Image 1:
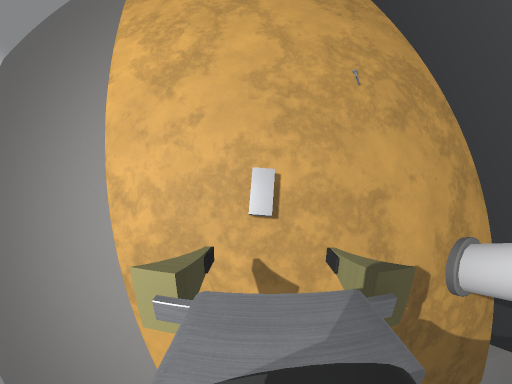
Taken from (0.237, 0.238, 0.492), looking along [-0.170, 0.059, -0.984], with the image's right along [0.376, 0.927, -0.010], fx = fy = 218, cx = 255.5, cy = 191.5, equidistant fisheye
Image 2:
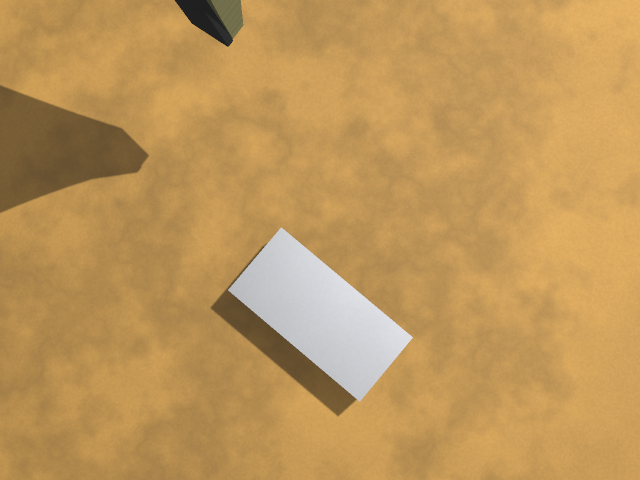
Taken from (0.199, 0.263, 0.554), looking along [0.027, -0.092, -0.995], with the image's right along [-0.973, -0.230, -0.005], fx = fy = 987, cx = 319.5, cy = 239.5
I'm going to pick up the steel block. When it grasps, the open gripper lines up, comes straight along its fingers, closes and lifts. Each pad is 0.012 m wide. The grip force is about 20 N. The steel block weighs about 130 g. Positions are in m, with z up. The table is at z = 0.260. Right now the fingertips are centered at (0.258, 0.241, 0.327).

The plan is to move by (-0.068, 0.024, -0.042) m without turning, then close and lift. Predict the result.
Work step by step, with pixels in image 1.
Open fingertips: (220, 175) and (307, 176)
Their height above the table: 0.025 m
Way in: clear.
Between the pads: nothing. They close 0.009 m short of it.
Answer: The fingers miss it, and close on air.

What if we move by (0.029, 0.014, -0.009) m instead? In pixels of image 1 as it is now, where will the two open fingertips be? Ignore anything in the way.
(245, 279) and (348, 276)

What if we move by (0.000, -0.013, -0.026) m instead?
(206, 255) and (303, 257)

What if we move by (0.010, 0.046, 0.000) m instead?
(275, 244) and (376, 241)

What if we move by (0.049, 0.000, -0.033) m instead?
(241, 298) and (332, 295)

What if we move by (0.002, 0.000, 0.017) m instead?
(210, 258) and (334, 259)

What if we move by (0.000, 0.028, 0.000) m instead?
(247, 240) and (355, 239)

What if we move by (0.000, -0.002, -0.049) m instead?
(222, 249) and (309, 250)
